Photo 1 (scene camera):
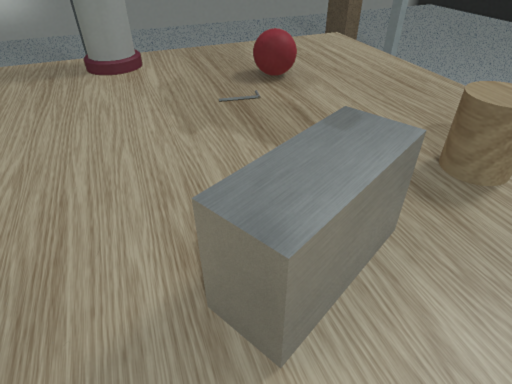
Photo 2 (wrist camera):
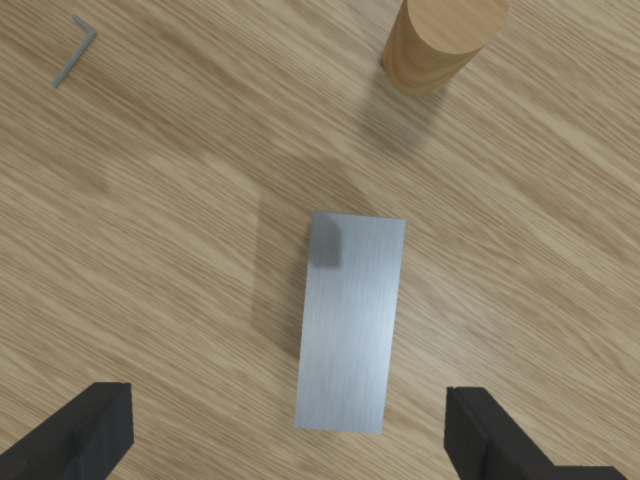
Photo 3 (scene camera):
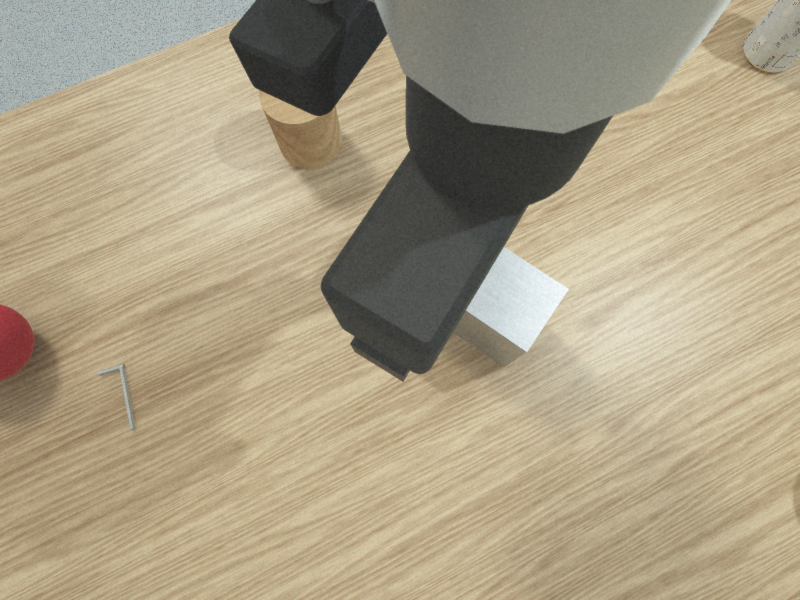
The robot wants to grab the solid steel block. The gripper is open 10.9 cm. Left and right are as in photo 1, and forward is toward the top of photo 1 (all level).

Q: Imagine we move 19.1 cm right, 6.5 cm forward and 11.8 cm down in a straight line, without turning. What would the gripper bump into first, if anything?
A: Nothing
